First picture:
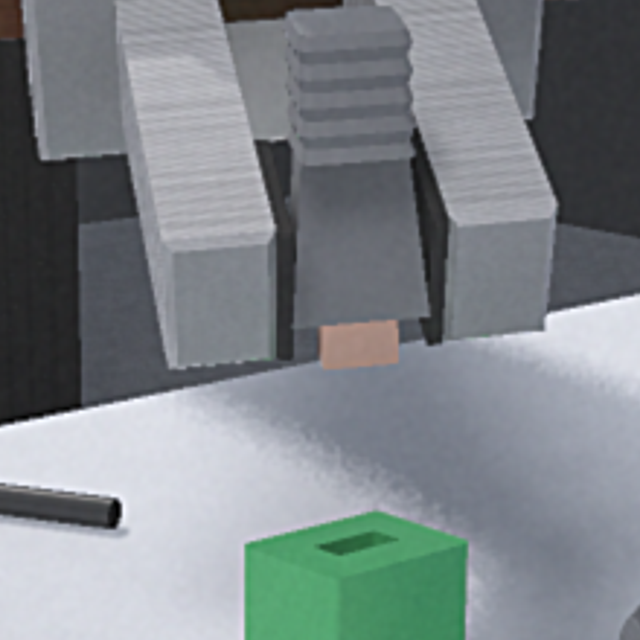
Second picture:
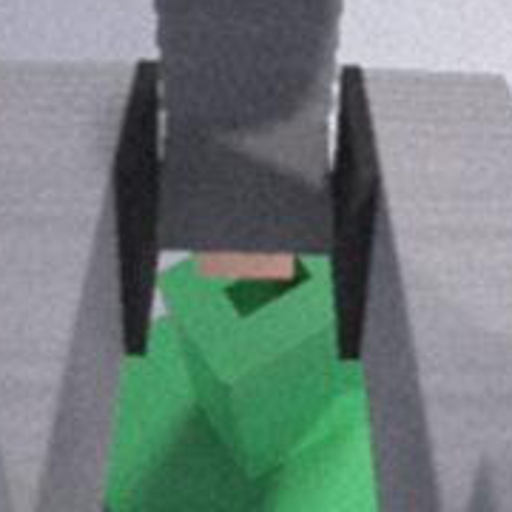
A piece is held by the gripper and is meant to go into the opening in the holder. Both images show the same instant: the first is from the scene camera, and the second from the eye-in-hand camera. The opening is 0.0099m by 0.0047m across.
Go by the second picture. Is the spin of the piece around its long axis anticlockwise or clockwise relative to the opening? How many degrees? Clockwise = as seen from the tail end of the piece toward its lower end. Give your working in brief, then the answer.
Across its lower end, its midline runs from (200, 260) to (289, 262)
Matched to the opening, that would run from (206, 279) to (282, 243)
So it's rolled about 32° clockwise
Answer: 32° clockwise
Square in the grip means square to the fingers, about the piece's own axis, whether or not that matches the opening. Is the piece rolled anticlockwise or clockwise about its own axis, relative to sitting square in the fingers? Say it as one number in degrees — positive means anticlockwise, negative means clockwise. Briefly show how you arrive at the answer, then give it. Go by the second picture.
Across its lower end, its midline runs from (200, 260) to (289, 262)
Square in the fingers, that would run from (200, 260) to (289, 262)
So it's rolled about 0°
Answer: 0
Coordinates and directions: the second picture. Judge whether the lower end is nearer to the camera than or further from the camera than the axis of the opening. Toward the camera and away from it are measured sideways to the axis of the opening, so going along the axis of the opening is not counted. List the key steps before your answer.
The second picture: lower end at (245, 261), opening at (267, 283)
The first picture: lower end at (358, 361), opening at (356, 543)
Let g be the gap along the axis, d the offset away from the second picture's camera, and s the offset to the right in the second picture
s ≈ -2.1 mm
In the second picture it looks 2.4 mm out along the axis: 0.44 g + 0.9 d + 0.02 s = 2.4
In the first picture it looks 21.7 mm out along the axis: 0.95 g - 0.29 d - 0.09 s = 21.7
Solving: g = 20.4 mm, d = -7.3 mm
Answer: nearer
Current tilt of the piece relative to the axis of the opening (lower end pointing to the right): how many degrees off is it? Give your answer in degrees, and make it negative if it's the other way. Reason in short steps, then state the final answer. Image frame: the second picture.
Lower end at (245, 261)
30 mm back along its center line: (248, 29)
If it were straight, that would be at (216, 75)
The difference has a component of 38.0 px to the right
At about 13.46 px/mm, that's 38.0 / 13.46 = 2.8 mm
Its tail end leans asin(2.8 / 30) = 5° that way, so its lower end points to the left
Answer: -5
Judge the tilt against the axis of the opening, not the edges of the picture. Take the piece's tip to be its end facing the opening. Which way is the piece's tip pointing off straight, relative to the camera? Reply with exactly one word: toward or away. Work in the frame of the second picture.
toward
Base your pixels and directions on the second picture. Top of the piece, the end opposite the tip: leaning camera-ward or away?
Away
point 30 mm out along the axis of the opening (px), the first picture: (360, 294)
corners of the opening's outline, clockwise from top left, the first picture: (312, 546), (374, 530), (400, 539), (338, 556)
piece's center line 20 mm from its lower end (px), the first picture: (352, 200)
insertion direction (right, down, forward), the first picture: [-0.03, 0.96, 0.29]
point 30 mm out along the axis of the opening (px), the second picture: (251, 143)
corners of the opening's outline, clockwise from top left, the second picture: (221, 289), (292, 248), (313, 277), (242, 319)
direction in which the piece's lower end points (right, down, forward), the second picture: [-0.03, 0.63, 0.78]
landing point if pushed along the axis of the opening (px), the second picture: (257, 341)
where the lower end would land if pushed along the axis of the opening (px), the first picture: (355, 524)
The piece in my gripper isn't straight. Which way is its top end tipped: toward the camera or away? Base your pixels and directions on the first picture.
Toward the camera.
